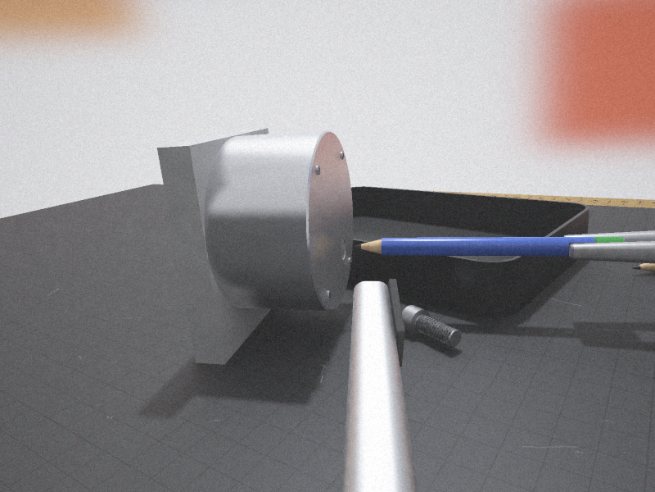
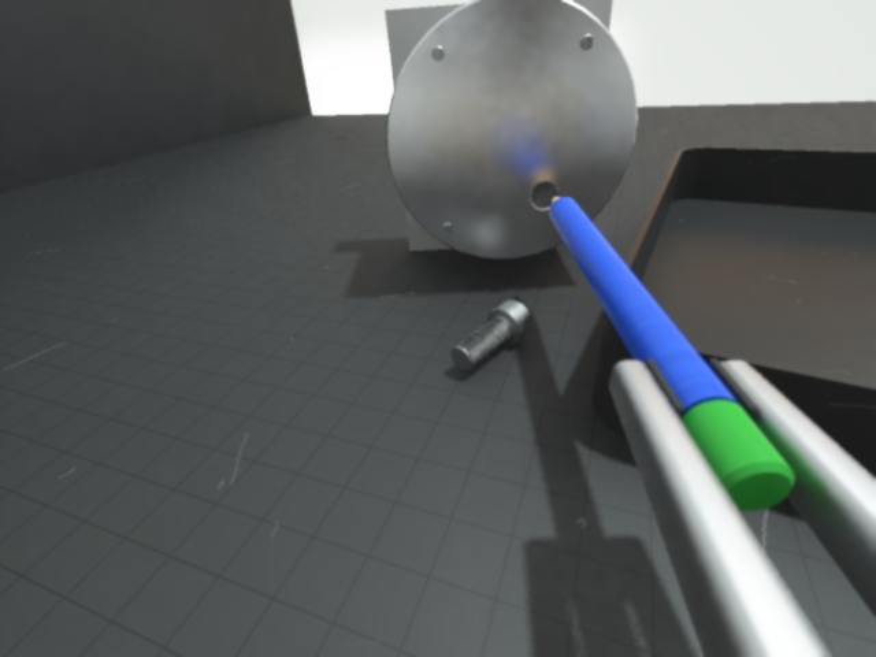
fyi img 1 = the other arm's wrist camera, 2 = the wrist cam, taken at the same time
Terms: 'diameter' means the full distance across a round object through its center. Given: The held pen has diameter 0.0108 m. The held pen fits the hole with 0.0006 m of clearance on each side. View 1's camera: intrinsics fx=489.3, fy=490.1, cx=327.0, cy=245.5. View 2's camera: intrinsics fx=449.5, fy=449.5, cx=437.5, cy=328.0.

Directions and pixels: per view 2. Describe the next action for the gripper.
Move the held pen 0.3 cm left and 0.1 cm toward the bottom of the picture. Then slide it straight in.
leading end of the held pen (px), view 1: (354, 246)
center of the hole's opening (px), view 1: (343, 249)
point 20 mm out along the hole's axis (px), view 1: (375, 249)
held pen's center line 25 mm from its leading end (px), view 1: (395, 246)
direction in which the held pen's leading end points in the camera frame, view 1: [-0.96, 0.00, 0.27]
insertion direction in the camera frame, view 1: [-0.96, 0.00, 0.26]
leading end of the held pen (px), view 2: (554, 197)
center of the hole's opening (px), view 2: (544, 195)
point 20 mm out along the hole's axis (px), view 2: (553, 209)
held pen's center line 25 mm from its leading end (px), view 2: (567, 216)
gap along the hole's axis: 0.7 cm
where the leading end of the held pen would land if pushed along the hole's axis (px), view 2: (550, 193)
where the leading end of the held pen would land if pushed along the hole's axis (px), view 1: (344, 246)
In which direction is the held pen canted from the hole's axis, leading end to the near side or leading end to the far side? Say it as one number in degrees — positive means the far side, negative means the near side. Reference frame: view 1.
0
